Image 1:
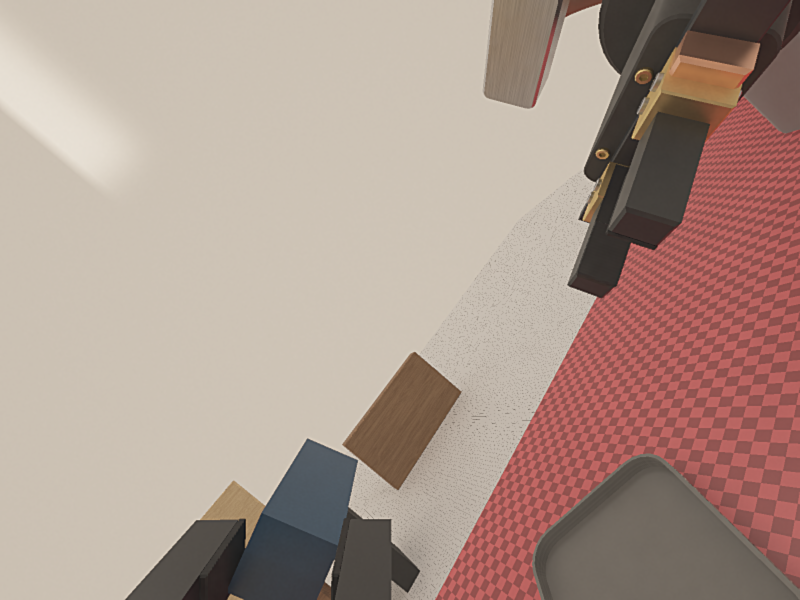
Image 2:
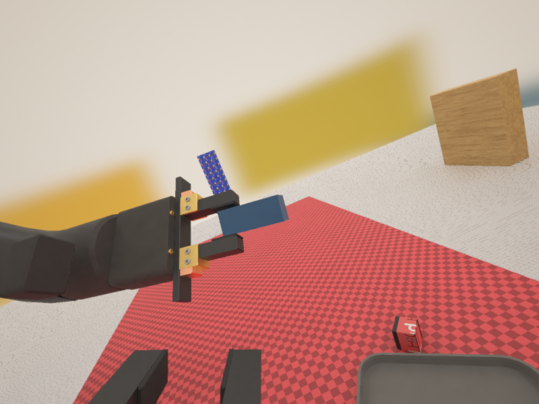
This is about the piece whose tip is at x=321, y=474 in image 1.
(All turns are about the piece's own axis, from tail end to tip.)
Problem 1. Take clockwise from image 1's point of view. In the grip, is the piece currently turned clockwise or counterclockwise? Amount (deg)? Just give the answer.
23° clockwise

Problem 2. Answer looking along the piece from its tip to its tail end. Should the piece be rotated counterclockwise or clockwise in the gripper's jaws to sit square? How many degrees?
23° clockwise

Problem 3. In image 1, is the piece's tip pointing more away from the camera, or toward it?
Away
